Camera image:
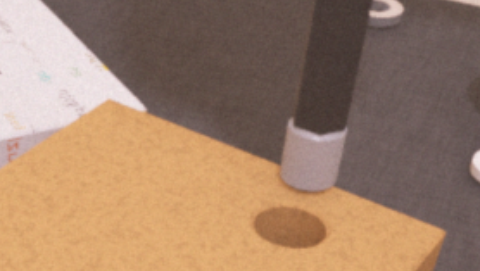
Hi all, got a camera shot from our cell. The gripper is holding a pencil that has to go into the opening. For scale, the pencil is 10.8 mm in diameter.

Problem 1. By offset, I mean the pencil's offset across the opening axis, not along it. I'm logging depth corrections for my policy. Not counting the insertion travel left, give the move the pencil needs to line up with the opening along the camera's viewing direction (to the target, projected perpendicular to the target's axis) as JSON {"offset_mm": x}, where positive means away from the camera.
{"offset_mm": -14.9}
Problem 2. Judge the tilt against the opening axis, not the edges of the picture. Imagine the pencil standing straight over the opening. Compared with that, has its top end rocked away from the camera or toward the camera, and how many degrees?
Away from the camera, 2 degrees.
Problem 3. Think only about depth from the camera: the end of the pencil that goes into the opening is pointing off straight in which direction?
Toward the camera
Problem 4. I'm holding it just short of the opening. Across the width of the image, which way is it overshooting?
To the right.
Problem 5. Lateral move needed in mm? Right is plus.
-1.3 mm
